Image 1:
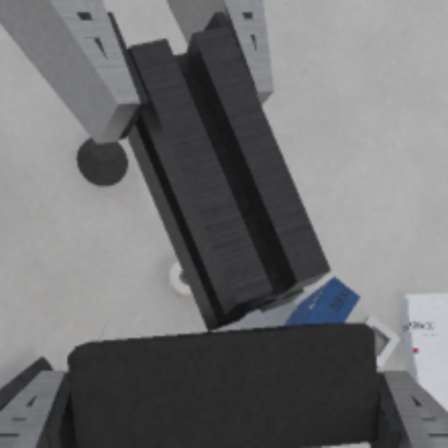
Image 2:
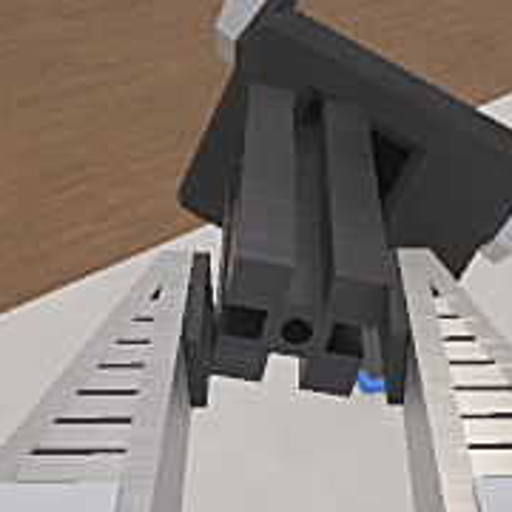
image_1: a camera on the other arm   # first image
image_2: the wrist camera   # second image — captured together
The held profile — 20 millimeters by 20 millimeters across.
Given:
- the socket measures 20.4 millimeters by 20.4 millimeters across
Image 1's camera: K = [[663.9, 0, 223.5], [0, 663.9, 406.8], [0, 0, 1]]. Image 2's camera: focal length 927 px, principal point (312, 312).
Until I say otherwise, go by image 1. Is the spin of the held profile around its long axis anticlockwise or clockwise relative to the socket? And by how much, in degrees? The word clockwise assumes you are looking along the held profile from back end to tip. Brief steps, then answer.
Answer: Across its tip, its midline runs from (221, 319) to (309, 287)
Matched to the socket, that would run from (219, 321) to (313, 284)
So it's rolled about 12° anticlockwise
Answer: Anticlockwise, 12°

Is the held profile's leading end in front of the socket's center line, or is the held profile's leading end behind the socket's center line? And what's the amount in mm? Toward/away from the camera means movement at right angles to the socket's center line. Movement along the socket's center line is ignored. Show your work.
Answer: Image 1: tip at (266, 303), socket at (224, 332)
Image 2: tip at (294, 147), socket at (334, 175)
Let g be the gap along the axis, d the offset away from image 1's camera, and s the offset to the right in image 1
s ≈ 8.6 mm
In image 1 it looks 5.0 mm out along the axis: 1.0 g + 0.02 d = 5.0
In image 2 it looks -0.4 mm out along the axis: 0.26 g + 0.96 d - 0.1 s = -0.4
Solving: g = 5.0 mm, d = -0.9 mm
Answer: In front, 0.9 mm

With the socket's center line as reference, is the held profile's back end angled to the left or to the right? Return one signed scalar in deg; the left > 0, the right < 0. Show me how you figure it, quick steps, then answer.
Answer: Tip at (266, 303)
50 mm back along its center line: (169, 70)
If it were straight, that would be at (247, 30)
The difference has a component of 82.6 px to the left
At about 5.23 px/mm, that's 82.6 / 5.23 = 15.8 mm
Its back end leans asin(15.8 / 50) = 18° that way, so its tip points to the right
Answer: 18

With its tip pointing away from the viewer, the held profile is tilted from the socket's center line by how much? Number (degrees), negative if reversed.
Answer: -8

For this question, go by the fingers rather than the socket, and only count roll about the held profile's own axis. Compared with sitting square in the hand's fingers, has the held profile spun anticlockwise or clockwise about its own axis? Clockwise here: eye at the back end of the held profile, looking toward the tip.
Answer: Clockwise
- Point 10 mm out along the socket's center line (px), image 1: (220, 281)
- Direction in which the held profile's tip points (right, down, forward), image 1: [0.38, 0.92, -0.03]
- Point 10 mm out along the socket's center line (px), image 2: (326, 188)
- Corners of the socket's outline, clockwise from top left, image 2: (310, 97), (412, 153), (358, 249), (260, 196)
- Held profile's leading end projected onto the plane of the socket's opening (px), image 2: (299, 141)
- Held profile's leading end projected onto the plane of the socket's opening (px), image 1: (268, 328)
